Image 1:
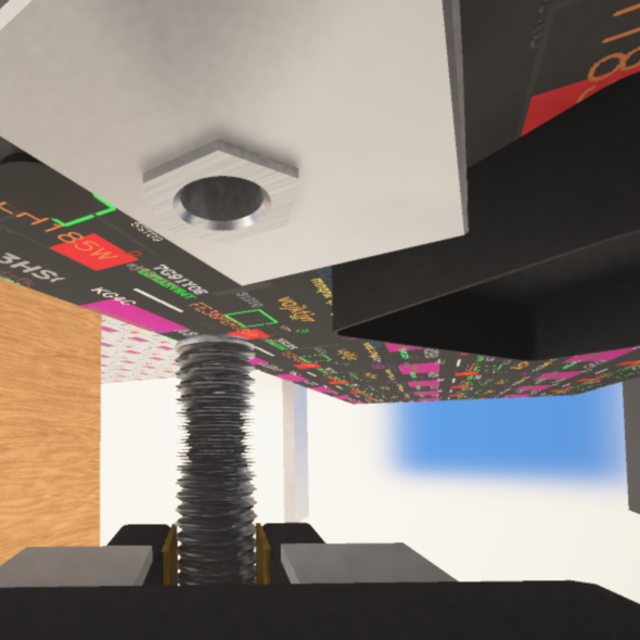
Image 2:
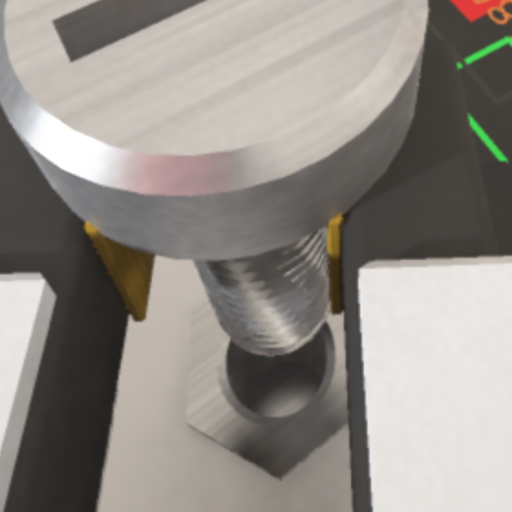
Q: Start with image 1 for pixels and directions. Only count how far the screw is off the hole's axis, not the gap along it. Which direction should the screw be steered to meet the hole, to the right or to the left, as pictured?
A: It should be steered to the right.

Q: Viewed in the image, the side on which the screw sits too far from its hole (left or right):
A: Left

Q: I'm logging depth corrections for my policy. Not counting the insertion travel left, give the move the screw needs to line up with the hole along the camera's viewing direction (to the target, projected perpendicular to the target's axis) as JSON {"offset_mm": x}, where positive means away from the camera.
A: {"offset_mm": -0.6}

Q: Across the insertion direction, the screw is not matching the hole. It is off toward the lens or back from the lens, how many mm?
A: Back from the lens, 0.6 mm.

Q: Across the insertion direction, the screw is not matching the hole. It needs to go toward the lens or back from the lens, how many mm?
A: Toward the lens, 0.6 mm.
